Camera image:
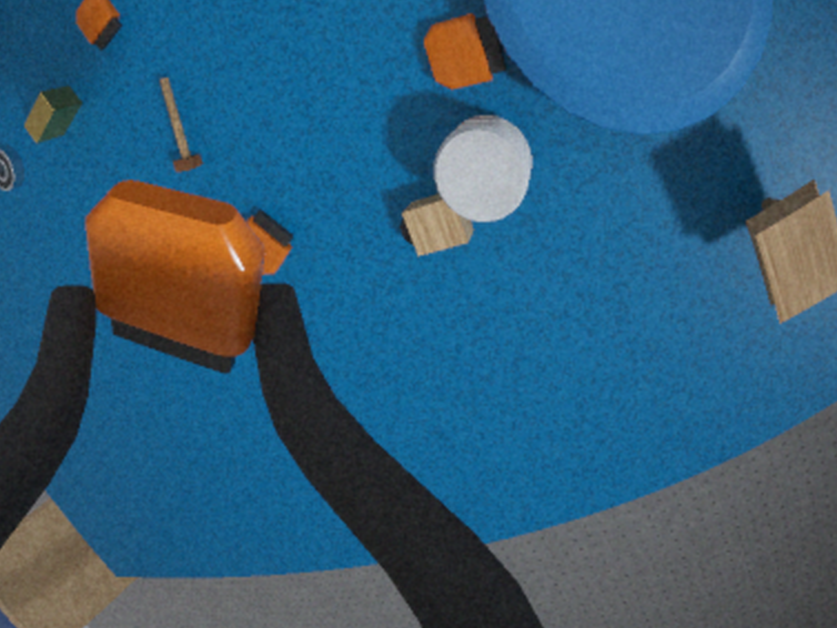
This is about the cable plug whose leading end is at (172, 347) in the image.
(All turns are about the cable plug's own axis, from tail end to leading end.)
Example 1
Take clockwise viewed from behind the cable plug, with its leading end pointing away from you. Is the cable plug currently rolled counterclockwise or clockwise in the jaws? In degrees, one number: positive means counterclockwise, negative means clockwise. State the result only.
-26
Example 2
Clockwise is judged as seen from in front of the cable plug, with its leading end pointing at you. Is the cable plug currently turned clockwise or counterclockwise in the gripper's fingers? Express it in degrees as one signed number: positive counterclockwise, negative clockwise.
26
